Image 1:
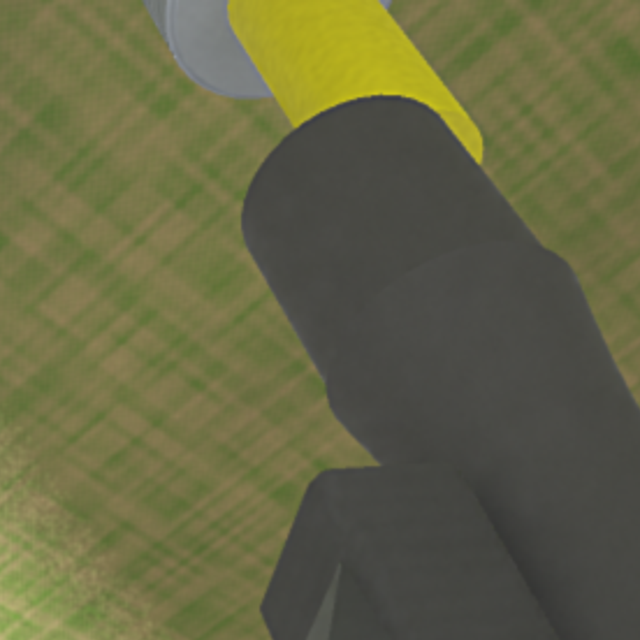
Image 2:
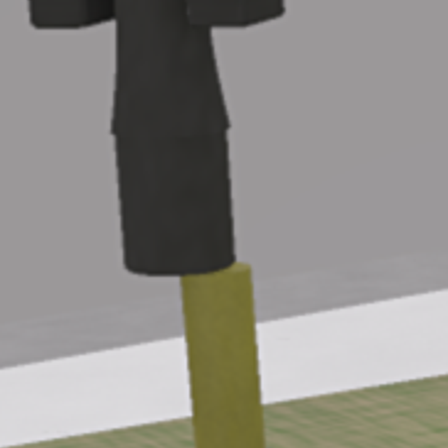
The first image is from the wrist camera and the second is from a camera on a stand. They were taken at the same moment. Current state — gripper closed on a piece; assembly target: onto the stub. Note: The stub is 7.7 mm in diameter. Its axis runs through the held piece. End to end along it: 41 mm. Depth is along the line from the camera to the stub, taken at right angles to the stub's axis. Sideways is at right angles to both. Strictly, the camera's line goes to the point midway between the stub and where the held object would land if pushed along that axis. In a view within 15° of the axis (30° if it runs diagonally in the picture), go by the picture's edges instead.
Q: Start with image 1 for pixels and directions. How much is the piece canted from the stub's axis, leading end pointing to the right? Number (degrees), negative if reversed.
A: -1
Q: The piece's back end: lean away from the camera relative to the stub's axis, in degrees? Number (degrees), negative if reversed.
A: +1
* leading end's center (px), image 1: (344, 189)
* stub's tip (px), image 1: (412, 173)
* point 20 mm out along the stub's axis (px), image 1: (569, 397)
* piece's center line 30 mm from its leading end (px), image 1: (594, 560)
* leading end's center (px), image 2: (180, 266)
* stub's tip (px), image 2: (215, 268)
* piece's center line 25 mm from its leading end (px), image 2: (163, 31)
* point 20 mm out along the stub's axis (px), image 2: (199, 80)
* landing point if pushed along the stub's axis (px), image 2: (180, 268)
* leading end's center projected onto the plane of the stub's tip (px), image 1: (343, 187)
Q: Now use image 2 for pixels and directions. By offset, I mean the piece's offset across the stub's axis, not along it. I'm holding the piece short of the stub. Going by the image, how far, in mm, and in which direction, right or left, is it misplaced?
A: 3.7 mm, left
